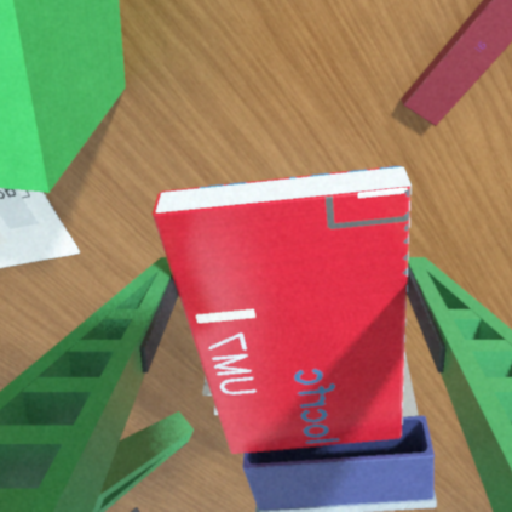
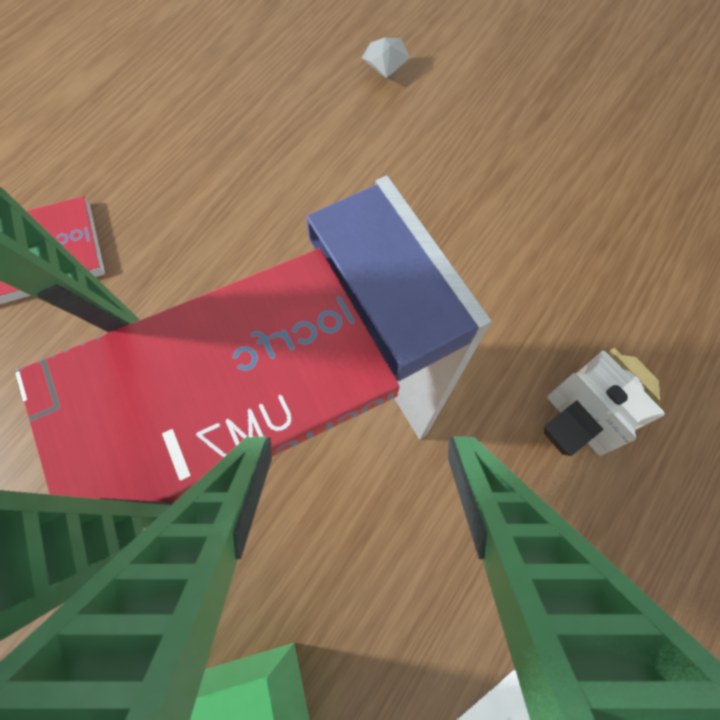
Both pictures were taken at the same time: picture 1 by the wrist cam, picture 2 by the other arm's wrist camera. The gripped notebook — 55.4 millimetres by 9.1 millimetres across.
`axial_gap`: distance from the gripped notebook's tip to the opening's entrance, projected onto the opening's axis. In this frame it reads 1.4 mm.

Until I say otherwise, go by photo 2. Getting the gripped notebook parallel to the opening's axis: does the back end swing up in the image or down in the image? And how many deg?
3 degrees down
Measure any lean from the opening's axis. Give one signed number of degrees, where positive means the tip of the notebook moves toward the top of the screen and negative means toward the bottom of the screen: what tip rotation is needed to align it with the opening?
3
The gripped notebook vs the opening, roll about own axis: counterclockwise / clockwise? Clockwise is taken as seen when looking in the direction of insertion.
counterclockwise
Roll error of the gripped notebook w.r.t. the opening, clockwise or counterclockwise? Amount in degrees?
3 degrees counterclockwise
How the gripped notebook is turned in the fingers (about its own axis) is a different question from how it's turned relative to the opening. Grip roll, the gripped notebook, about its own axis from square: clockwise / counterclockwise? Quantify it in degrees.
2 degrees counterclockwise
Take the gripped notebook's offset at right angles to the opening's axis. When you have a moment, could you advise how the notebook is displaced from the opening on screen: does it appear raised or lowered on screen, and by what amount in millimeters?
Lowered, 7.1 mm
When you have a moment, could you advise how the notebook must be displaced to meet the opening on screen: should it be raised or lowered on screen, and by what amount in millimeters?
Raised, 7.1 mm
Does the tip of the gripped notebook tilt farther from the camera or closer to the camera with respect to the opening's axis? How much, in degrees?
0 degrees
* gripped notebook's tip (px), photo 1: (314, 432)
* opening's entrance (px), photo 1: (335, 441)
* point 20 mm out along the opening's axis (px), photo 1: (329, 404)
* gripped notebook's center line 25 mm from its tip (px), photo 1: (308, 387)
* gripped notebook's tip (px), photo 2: (357, 319)
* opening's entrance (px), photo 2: (350, 297)
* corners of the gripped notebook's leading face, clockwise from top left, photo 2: (318, 246), (400, 386), (397, 397), (320, 262)
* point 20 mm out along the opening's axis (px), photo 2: (294, 325)
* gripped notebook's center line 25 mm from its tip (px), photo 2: (284, 351)
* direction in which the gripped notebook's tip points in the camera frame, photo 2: [0.89, -0.41, 0.21]
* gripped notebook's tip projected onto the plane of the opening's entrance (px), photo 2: (360, 317)
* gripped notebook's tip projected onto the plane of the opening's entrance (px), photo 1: (315, 435)
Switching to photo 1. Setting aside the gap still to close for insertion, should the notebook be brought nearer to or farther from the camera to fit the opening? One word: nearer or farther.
nearer
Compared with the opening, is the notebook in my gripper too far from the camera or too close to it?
It's too far from the camera.
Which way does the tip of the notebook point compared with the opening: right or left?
Left
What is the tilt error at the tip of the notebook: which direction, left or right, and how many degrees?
Left, 2°
